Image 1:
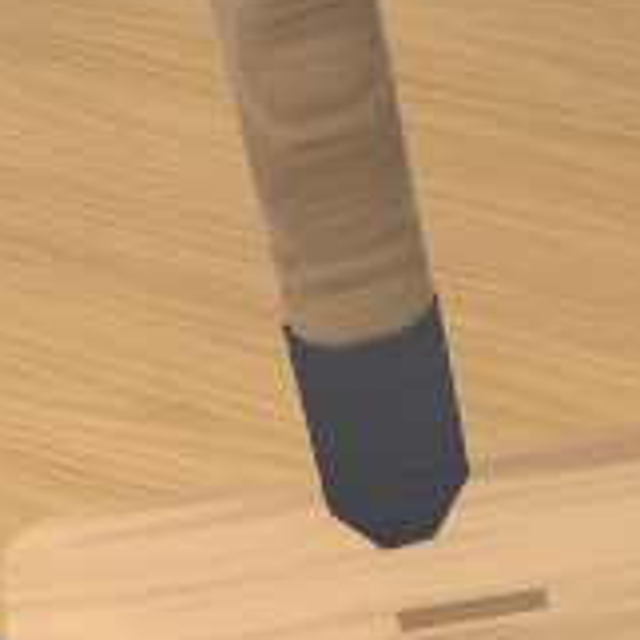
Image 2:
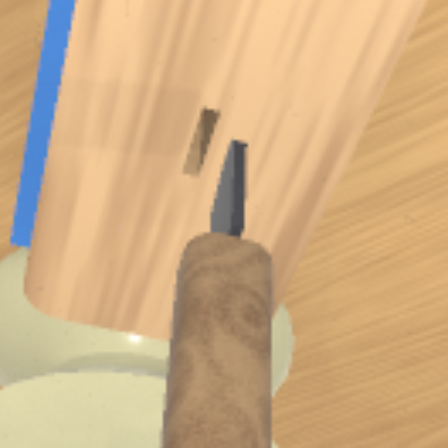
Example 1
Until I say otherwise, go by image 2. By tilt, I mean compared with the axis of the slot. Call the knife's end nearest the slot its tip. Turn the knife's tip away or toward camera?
toward
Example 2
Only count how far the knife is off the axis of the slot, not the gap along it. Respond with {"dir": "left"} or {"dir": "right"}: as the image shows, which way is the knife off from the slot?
{"dir": "right"}
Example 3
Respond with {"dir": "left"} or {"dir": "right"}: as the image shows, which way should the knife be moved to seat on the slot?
{"dir": "left"}
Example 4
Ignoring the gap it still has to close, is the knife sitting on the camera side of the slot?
Yes
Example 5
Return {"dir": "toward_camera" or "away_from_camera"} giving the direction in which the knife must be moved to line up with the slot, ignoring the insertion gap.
{"dir": "away_from_camera"}
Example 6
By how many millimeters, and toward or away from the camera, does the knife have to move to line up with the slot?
5 mm away from the camera.
